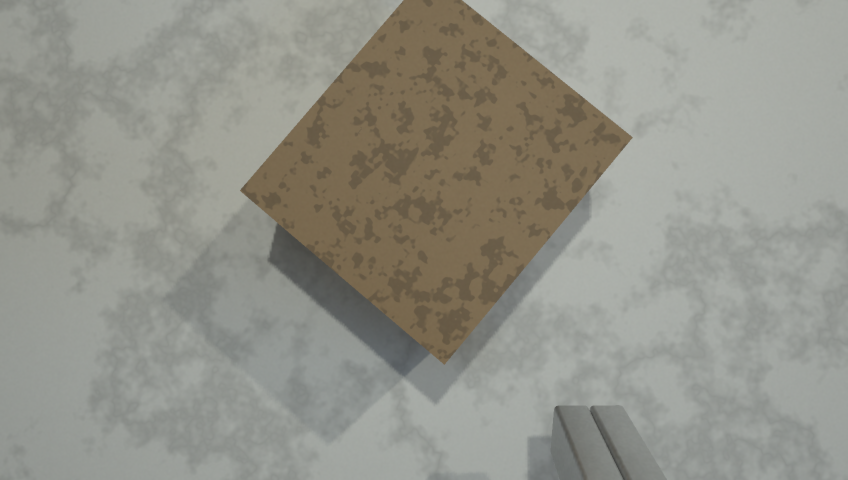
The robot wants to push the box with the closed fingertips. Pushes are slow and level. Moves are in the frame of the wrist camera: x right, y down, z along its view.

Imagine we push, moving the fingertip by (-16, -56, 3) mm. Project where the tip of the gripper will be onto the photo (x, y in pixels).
(514, 193)

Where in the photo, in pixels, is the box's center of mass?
(435, 176)

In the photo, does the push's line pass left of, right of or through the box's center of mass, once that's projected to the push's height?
Right of it

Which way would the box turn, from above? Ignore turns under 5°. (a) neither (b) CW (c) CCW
c

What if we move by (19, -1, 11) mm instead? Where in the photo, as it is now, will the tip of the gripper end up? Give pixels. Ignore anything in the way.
(642, 409)
